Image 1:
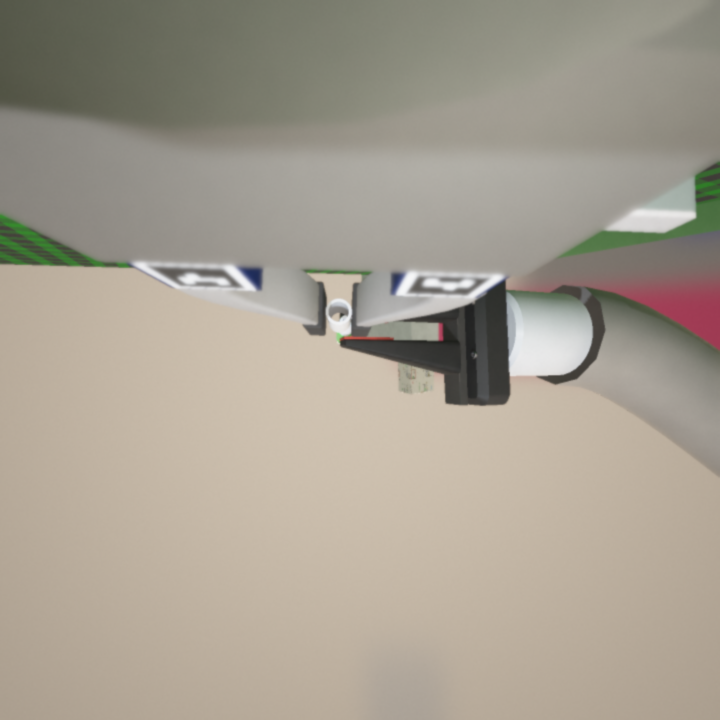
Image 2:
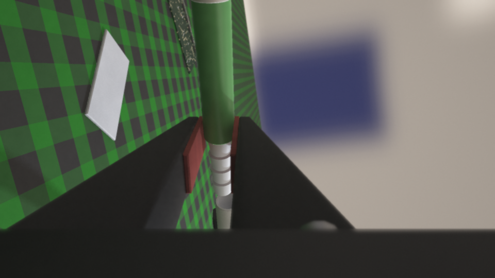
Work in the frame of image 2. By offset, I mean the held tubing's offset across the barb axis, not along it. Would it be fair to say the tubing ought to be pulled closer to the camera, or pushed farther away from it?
pulled
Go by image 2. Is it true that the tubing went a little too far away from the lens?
Yes
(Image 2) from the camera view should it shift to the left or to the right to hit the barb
to the left
